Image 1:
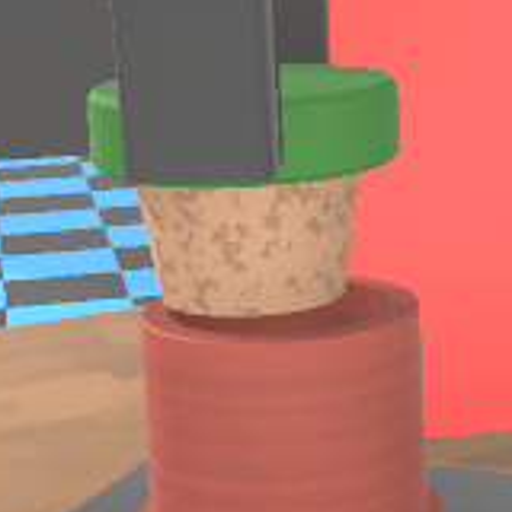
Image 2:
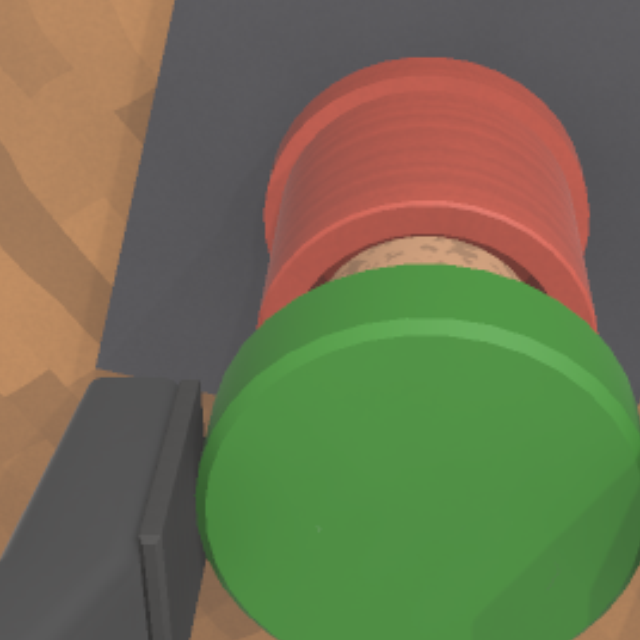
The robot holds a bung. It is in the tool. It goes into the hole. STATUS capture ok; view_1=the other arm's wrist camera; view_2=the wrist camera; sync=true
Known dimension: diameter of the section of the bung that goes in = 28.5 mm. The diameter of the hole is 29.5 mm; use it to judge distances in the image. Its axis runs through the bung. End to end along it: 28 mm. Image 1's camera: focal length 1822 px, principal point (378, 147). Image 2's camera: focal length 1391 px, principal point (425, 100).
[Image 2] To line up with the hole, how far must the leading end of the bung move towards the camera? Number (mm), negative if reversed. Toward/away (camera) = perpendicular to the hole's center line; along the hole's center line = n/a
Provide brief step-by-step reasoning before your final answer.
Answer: Image 2: leading end at (425, 336), hole at (426, 353)
Image 1: leading end at (253, 293), hole at (280, 305)
Let g be the gap along the axis, d the offset away from image 2's camera, and s the offset to the right in image 2
s ≈ -0.2 mm
In image 2 it looks -1.8 mm out along the axis: 0.57 g + 0.82 d = -1.8
In image 1 it looks 1.8 mm out along the axis: 0.97 g - 0.04 d + 0.24 s = 1.8
Solving: g = 1.8 mm, d = -3.4 mm
Answer: -3.4
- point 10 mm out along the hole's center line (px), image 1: (276, 231)
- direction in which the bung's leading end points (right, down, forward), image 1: [0.04, 0.99, 0.16]
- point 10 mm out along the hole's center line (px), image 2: (427, 411)
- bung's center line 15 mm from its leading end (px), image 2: (425, 425)
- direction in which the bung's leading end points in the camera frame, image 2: [0.00, -0.41, 0.91]
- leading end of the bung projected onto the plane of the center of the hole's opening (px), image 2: (425, 326)
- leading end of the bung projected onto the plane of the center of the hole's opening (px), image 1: (254, 306)
